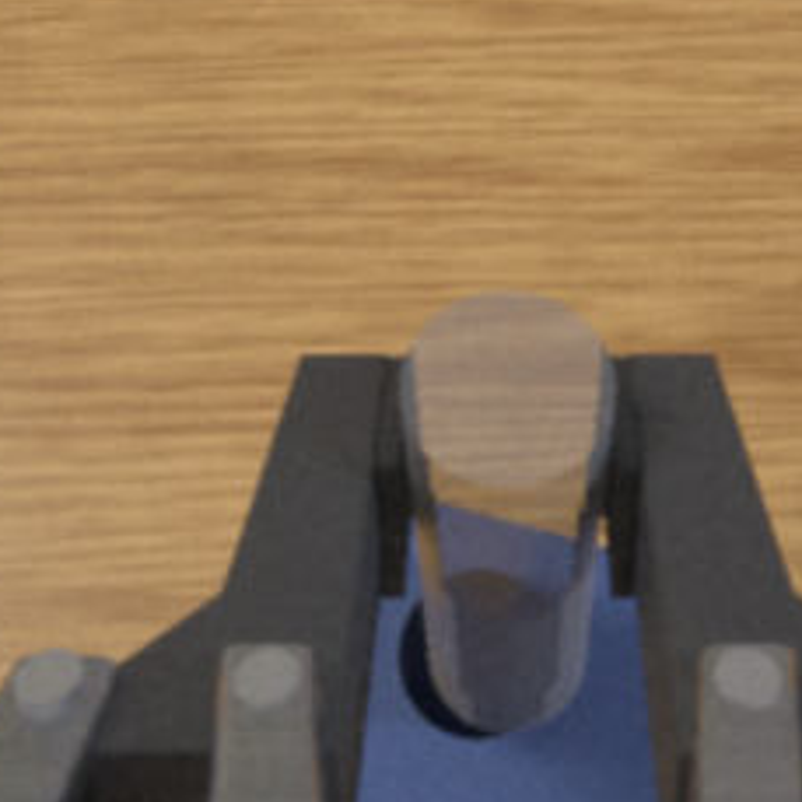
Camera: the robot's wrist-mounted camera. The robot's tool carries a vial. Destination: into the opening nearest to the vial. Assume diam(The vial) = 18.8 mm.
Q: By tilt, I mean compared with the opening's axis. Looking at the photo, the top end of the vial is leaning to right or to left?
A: right
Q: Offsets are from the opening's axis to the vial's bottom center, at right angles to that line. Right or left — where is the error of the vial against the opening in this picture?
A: Right
